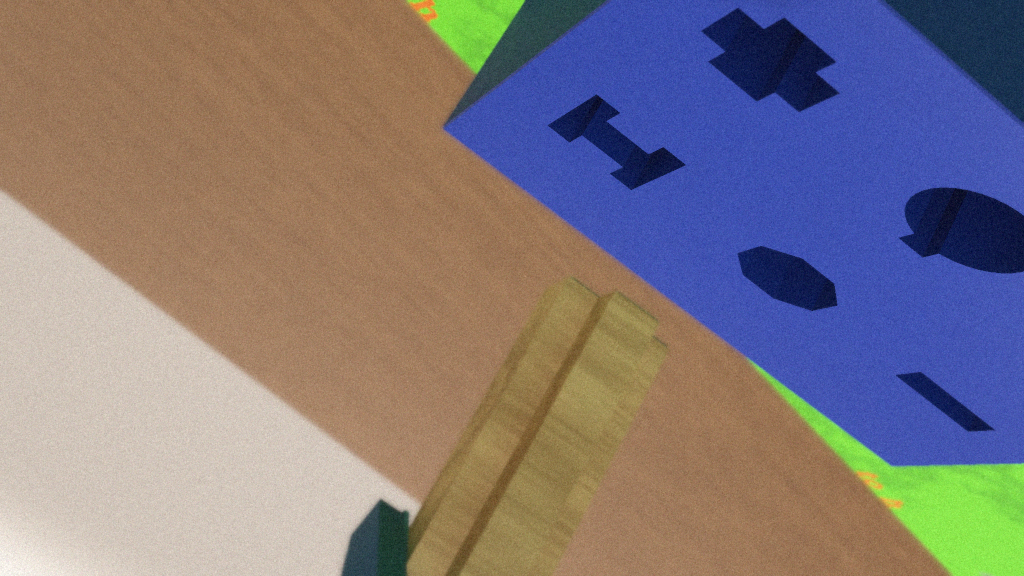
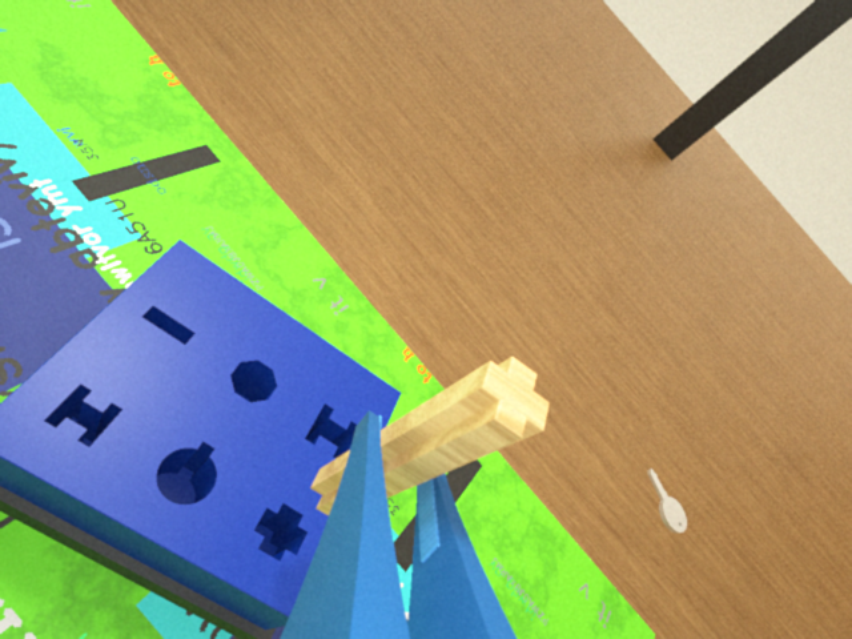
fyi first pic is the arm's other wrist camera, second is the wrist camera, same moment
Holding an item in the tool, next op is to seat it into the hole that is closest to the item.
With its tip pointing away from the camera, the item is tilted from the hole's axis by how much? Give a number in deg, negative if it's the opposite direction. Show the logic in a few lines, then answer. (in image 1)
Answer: Tip at [608, 315]
30 mm back along its center line: [495, 522]
If it were straight, that would be at [492, 522]
The difference has a component of 1.8 px nearer to the camera
At about 1.49 px/mm, that's 1.8 / 1.49 = 1.2 mm
Its rear end leans asin(1.2 / 30) = 2° that way, so its tip points further from the camera
Final answer: 2
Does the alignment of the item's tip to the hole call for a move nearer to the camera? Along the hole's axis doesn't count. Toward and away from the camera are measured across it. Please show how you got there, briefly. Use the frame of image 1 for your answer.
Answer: Image 1: tip at [608, 315], hole at [769, 61]
Image 2: tip at [335, 491], hole at [281, 531]
Let g be the gap along the axis, d the offset away from image 1's camera, and s the offset to the right in image 1
s ≈ -2.2 mm
In image 1 it looks 36.5 mm out along the axis: 0.83 g + 0.56 d = 36.5
In image 2 it looks -2.5 mm across the axis (down is positive): -0.81 d - 0.59 s = -2.5
Solving: g = 40.8 mm, d = 4.7 mm
Final answer: yes
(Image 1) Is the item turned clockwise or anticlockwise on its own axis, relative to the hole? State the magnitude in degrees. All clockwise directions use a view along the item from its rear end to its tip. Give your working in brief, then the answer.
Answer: Across its tip, its midline runs from [562, 281] to [654, 348]
Matched to the hole, that would run from [562, 281] to [653, 348]
So it's rolled about 1° anticlockwise
Final answer: anticlockwise, 1°
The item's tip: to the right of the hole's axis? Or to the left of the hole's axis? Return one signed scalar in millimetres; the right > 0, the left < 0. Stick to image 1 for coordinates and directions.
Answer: -2.2
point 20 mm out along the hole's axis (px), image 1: [704, 179]
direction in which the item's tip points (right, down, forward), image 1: [0.47, -0.80, 0.37]
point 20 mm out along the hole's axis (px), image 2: [302, 519]
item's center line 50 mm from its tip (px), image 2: [416, 448]
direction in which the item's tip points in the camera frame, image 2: [-0.52, 0.44, 0.73]
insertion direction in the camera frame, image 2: [-0.54, 0.47, 0.70]
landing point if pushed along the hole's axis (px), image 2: [289, 518]
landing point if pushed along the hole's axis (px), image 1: [745, 71]
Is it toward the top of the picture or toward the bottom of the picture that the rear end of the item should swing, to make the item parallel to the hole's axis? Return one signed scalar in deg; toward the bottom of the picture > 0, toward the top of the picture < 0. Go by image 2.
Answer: -1
